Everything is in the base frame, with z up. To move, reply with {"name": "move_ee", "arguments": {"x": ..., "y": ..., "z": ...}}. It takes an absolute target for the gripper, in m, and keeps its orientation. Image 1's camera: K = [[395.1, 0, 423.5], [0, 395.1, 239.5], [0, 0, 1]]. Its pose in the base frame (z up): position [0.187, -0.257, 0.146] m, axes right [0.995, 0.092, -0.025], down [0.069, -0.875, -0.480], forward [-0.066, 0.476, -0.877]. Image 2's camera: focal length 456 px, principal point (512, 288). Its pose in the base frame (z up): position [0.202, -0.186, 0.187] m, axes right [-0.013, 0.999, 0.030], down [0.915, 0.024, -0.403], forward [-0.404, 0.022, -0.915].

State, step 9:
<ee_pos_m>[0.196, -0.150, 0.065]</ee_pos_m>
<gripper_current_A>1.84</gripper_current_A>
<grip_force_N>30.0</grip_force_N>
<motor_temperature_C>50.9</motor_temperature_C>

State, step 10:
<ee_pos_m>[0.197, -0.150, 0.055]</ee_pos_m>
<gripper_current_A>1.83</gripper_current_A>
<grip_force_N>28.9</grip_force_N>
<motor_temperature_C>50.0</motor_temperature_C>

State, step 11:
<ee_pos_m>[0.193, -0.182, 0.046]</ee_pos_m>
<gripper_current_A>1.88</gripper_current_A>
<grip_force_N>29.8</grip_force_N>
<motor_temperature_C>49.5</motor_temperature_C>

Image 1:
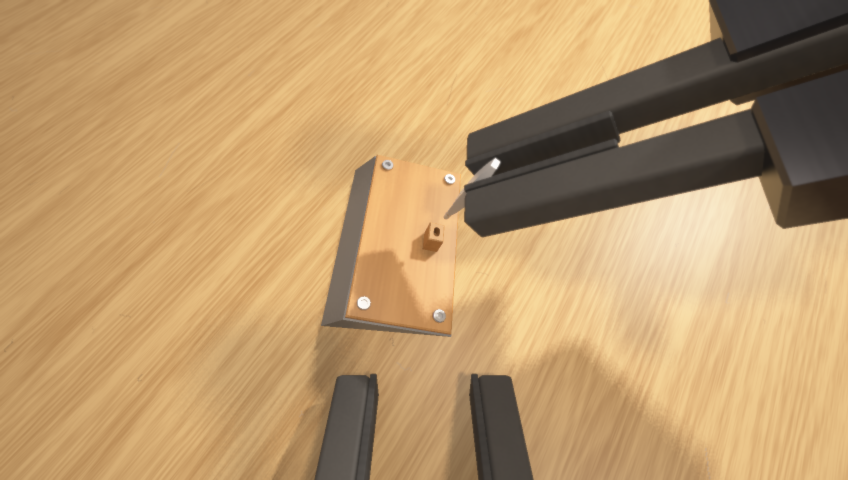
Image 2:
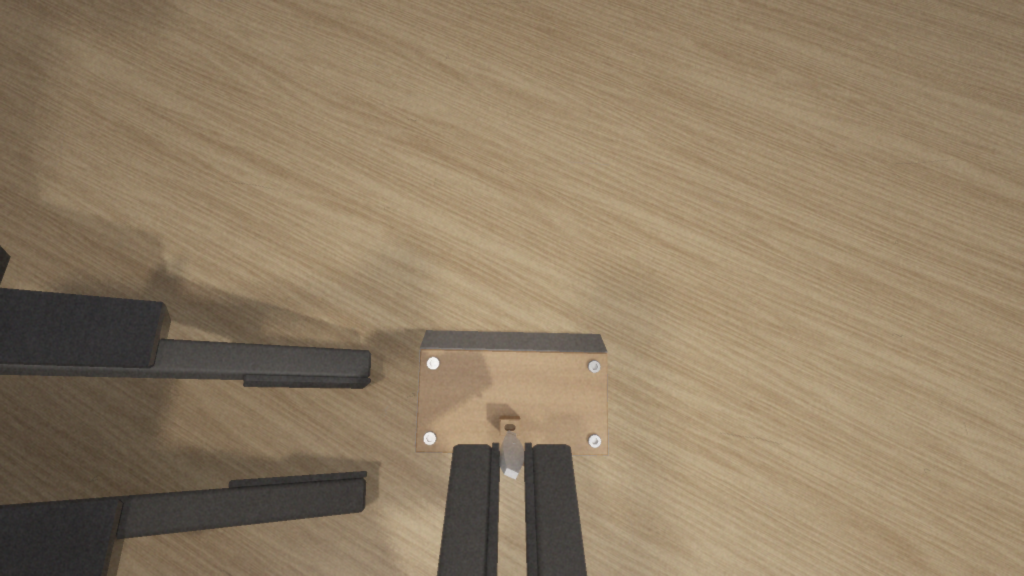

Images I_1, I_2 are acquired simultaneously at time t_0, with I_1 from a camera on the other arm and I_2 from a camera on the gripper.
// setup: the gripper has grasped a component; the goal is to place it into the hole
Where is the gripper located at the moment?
[0.193, -0.182, 0.046]
